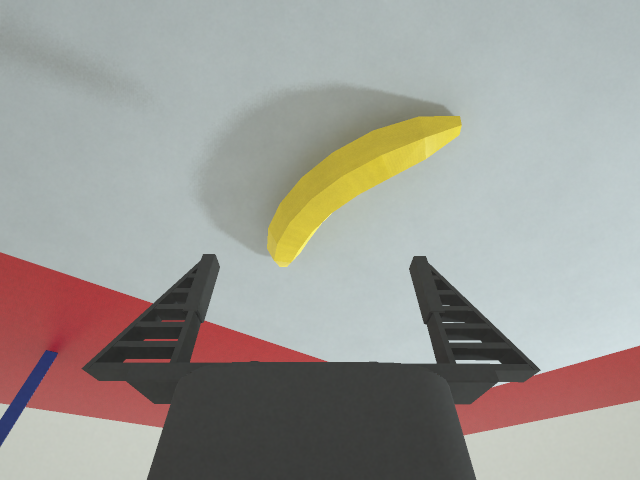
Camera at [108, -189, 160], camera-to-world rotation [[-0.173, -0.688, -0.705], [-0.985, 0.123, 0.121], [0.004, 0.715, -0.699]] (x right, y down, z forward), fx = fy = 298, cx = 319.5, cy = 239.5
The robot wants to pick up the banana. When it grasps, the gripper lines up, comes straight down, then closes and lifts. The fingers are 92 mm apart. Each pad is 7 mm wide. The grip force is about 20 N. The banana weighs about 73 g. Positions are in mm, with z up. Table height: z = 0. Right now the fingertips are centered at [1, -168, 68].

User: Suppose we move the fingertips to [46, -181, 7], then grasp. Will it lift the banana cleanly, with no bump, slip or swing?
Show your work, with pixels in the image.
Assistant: Open fingertips: [233, 109] and [413, 112]
Their height above the table: 7 mm
Way in: a finger hits the banana at [423, 131].
Answer: No.
